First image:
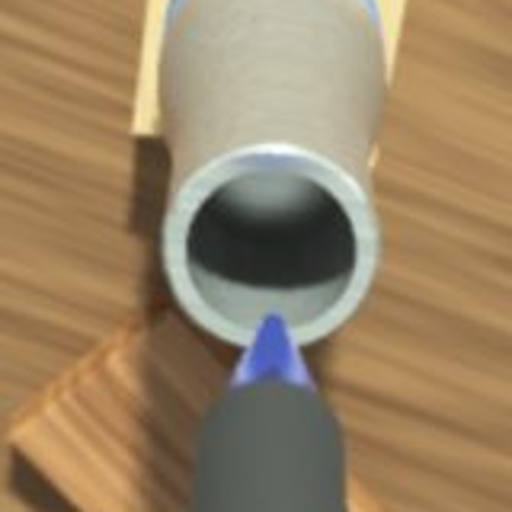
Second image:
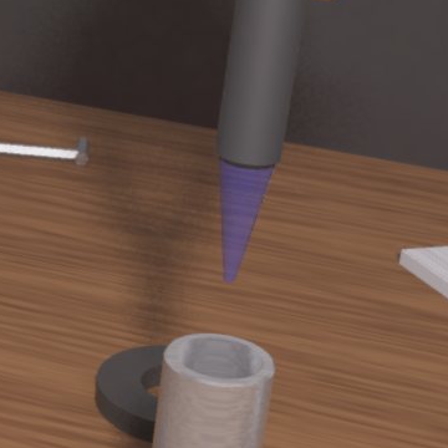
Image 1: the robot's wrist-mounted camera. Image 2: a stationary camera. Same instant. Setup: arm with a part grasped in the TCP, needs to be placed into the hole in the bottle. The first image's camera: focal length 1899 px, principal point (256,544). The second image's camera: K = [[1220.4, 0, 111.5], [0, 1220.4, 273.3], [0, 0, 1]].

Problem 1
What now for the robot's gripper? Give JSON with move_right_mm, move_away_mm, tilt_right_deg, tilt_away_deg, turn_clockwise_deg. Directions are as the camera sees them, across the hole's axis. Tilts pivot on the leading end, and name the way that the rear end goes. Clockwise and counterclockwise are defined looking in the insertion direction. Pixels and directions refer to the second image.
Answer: {"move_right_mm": 0.3, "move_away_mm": -0.6, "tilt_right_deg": 0, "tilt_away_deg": 0, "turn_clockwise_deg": 0}
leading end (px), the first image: (272,323)
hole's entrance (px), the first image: (270,252)
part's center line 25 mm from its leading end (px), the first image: (269,472)
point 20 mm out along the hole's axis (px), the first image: (270,349)
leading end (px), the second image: (228,280)
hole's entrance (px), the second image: (219,357)
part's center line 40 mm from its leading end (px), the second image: (266,31)
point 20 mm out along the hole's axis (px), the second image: (236,244)
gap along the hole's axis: 13.5 mm
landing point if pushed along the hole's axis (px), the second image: (218,355)
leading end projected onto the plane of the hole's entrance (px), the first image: (272,260)

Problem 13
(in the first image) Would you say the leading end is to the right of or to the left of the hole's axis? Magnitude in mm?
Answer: right, 0.2 mm

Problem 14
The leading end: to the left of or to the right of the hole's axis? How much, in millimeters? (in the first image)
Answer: right, 0.2 mm
